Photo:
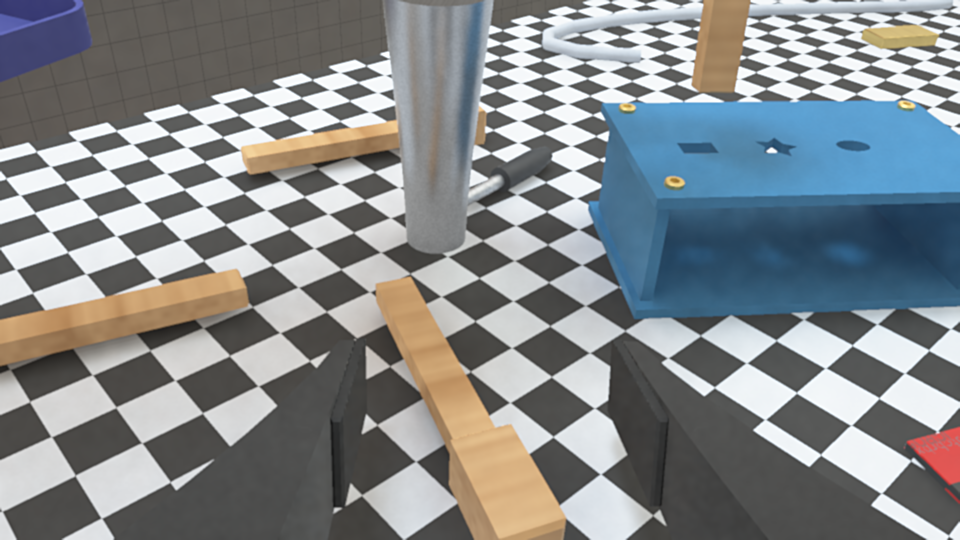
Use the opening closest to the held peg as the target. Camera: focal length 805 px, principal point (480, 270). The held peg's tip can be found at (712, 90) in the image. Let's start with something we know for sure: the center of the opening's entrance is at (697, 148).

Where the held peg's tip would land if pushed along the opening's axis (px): (699, 150)

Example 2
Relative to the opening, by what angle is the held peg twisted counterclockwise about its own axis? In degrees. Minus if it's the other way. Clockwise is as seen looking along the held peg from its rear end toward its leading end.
1
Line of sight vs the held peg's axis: 75 degrees

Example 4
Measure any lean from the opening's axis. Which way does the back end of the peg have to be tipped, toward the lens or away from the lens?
Toward the lens
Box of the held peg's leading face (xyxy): [693, 87, 731, 93]

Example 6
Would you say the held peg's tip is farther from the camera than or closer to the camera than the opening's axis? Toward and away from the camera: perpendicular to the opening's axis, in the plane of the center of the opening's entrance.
Closer
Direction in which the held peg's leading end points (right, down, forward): [-0.02, 0.88, 0.47]

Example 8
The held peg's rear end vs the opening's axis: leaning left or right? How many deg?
Left, 3 degrees

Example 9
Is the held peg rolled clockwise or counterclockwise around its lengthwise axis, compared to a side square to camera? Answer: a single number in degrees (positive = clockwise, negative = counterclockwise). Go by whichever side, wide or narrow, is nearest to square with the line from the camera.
-24

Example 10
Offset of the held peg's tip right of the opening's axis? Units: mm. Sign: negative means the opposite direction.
0.5

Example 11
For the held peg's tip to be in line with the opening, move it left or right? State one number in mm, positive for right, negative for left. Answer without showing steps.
-0.5
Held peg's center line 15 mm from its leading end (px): (723, 25)
